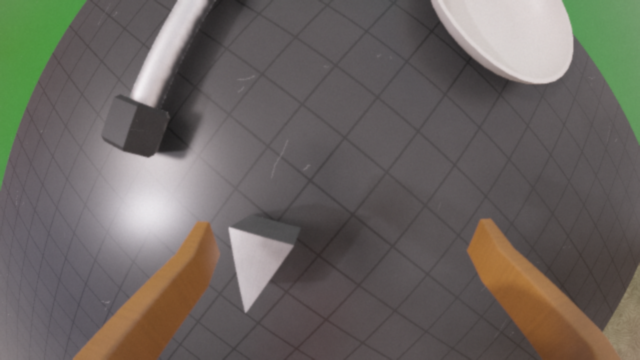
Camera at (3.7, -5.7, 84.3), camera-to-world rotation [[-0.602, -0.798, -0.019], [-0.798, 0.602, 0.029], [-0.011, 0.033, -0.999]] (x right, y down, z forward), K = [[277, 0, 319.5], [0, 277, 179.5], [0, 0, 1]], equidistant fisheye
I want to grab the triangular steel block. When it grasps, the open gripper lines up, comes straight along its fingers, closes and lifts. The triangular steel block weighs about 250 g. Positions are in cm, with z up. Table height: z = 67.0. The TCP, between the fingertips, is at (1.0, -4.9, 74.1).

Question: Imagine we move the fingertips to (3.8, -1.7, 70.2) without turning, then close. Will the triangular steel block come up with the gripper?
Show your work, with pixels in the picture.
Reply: Open fingertips: (174, 212) and (363, 216)
Their height above the table: 3.2 cm
Way in: clear.
The fingers overlap it by 1.8 cm from their tips.
Width at the pads: 3.2 cm
Once gripped, the pads press on it head-on.
Weight: about 250 g
Center of mass: (263, 252)
The pads can hold that.
Answer: Yes.
